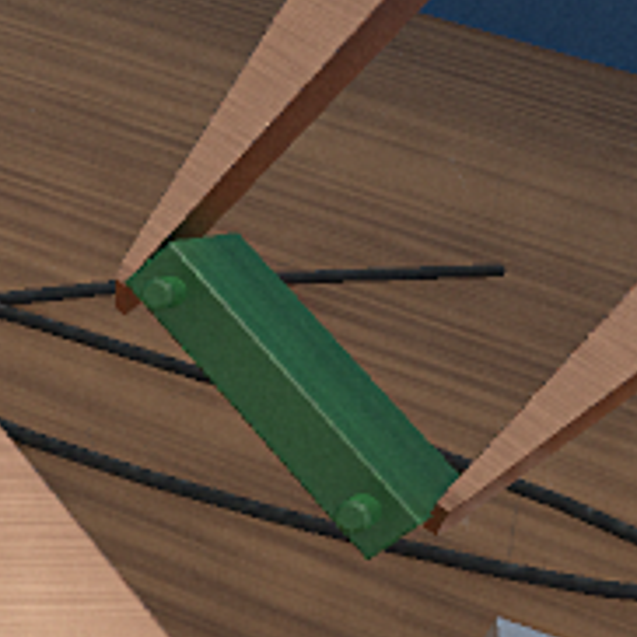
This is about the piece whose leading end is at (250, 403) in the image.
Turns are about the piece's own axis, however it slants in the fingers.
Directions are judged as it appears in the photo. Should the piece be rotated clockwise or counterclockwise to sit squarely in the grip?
Counterclockwise
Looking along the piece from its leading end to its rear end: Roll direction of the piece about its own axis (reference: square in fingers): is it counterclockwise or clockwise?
Clockwise
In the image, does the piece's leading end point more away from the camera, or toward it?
Toward
